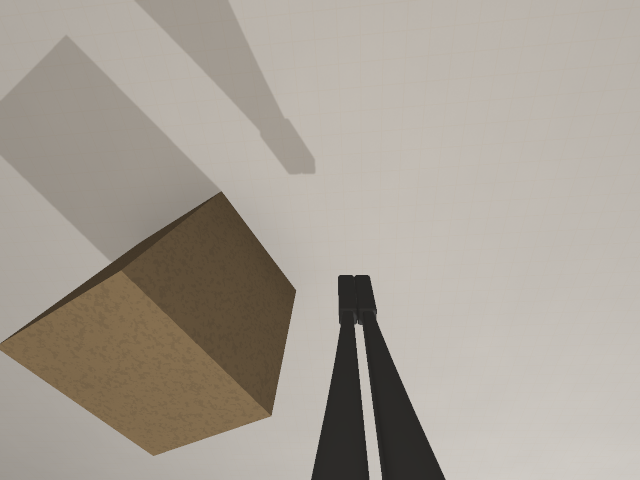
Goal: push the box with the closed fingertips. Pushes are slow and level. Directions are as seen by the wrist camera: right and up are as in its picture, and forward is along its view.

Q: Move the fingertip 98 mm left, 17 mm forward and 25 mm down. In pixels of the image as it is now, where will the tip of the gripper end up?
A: (172, 322)

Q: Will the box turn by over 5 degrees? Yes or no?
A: No

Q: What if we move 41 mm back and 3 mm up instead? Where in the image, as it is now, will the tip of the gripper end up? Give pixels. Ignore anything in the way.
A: (368, 290)

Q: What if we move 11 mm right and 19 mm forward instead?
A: (368, 277)
